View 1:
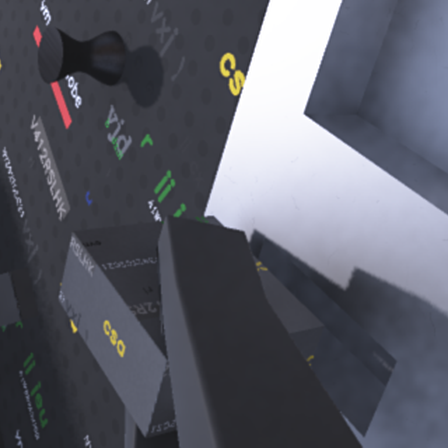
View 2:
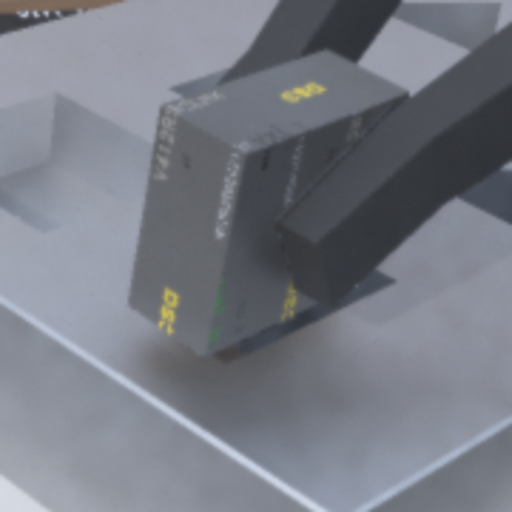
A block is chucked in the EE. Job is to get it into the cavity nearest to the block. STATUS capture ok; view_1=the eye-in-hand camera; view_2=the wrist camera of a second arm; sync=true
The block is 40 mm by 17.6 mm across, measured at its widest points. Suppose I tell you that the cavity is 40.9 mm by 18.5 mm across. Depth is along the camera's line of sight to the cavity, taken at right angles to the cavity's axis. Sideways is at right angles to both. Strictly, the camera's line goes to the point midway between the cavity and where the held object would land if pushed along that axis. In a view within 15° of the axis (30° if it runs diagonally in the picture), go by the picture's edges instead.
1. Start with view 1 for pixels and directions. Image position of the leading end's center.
(253, 298)

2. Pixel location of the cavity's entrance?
(311, 329)

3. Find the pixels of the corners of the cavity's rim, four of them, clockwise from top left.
(265, 237), (397, 361), (364, 437), (242, 304)

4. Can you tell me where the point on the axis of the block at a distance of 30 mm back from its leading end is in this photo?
(136, 320)

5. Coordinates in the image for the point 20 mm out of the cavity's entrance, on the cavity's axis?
(236, 343)

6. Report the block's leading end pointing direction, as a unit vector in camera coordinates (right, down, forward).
[0.86, 0.00, 0.52]

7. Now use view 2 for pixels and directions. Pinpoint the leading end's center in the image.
(247, 294)

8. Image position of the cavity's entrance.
(286, 293)

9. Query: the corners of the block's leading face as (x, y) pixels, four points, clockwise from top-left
(127, 306), (284, 237), (360, 283), (204, 358)

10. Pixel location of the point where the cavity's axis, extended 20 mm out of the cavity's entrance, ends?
(305, 192)

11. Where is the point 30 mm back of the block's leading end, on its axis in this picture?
(280, 137)

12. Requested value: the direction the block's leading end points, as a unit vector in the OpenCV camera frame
[-0.12, 0.81, 0.57]

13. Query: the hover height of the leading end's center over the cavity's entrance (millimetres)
5.0 mm

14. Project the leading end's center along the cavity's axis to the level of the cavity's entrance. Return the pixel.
(242, 319)

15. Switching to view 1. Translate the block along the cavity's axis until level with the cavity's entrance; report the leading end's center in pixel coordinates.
(271, 296)

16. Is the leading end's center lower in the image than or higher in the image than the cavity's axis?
higher

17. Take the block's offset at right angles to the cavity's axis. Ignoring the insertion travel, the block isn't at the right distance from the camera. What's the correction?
Bring it closer to the camera.

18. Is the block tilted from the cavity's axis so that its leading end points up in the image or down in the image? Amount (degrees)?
up, 1.5°

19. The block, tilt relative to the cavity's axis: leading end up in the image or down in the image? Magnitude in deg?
up, 1.5°

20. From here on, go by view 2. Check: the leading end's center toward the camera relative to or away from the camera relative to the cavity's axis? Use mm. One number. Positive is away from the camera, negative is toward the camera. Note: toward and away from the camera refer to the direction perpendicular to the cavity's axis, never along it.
-11.5

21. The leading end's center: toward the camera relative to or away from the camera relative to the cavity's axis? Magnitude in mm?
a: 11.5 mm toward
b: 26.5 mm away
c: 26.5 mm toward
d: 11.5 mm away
a
